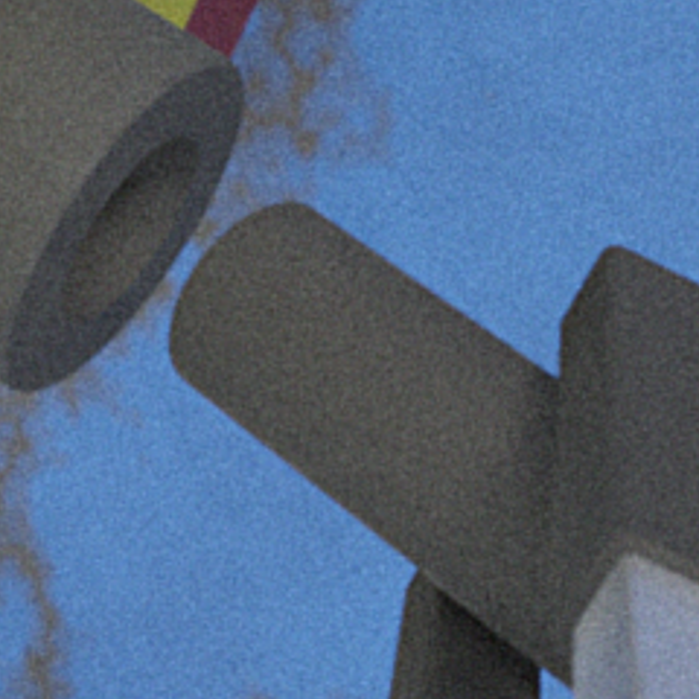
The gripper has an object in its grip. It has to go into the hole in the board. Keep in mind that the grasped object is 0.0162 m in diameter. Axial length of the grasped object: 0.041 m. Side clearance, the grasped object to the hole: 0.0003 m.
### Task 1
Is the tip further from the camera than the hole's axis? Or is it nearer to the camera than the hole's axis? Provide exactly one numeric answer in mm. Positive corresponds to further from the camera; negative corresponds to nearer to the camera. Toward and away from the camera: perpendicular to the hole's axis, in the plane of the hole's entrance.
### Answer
0.7

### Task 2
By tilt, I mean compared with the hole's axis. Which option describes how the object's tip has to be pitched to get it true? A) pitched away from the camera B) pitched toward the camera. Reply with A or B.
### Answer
B

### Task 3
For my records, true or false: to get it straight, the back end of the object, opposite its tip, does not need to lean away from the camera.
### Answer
False
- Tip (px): (252, 296)
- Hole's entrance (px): (131, 229)
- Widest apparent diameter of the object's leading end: 216 px
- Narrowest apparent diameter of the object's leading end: 124 px
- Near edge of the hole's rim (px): (100, 210)
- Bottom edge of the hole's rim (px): (69, 322)
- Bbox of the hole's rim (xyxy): [61, 135, 197, 323]
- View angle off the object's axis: 55°
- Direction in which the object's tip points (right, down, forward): [-0.71, -0.49, 0.50]
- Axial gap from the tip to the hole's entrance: 10.5 mm
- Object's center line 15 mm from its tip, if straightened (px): (418, 405)
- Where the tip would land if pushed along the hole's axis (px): (139, 223)
